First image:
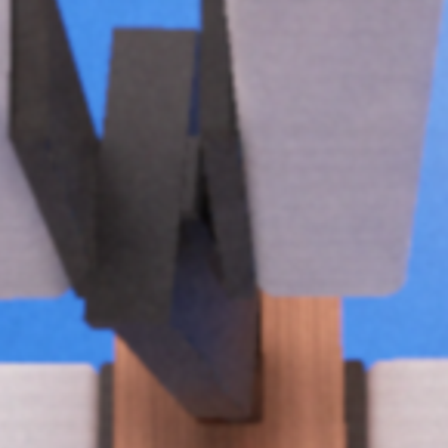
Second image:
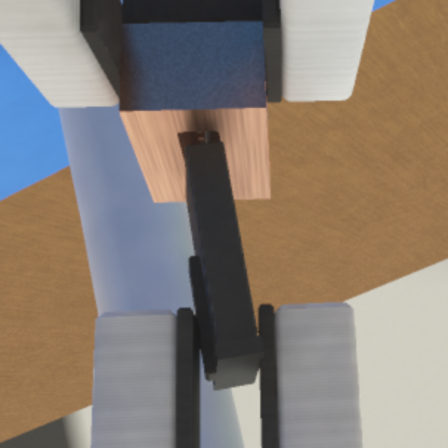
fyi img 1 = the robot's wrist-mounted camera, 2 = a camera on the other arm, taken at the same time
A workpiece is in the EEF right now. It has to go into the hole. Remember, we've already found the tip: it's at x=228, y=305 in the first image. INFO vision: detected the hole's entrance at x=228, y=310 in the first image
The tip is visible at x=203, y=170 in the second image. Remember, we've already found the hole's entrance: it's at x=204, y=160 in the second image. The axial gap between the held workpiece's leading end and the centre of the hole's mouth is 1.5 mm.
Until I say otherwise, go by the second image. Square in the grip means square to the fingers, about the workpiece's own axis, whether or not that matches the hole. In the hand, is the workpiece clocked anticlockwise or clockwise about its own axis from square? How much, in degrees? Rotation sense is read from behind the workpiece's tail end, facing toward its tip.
6° clockwise
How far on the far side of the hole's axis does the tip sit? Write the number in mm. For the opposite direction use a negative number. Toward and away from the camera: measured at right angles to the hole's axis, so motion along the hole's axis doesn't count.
-0.1
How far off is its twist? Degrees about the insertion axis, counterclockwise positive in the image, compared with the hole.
-6
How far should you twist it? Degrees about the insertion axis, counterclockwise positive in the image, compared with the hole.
+6
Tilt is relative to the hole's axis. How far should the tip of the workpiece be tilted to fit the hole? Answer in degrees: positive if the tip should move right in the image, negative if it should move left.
+8°
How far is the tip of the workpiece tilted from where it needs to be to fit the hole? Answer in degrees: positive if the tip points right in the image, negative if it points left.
-8°
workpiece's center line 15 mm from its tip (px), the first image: x=185, y=241
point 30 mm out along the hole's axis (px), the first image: x=204, y=166
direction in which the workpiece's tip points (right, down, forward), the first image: [0.08, 0.17, 0.98]
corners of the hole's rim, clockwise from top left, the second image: x=176, y=132, x=219, y=130, x=227, y=184, x=190, y=186
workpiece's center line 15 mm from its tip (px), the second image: x=220, y=274
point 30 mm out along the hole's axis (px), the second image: x=205, y=380
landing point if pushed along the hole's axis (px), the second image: x=203, y=160
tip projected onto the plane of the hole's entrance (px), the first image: x=229, y=311
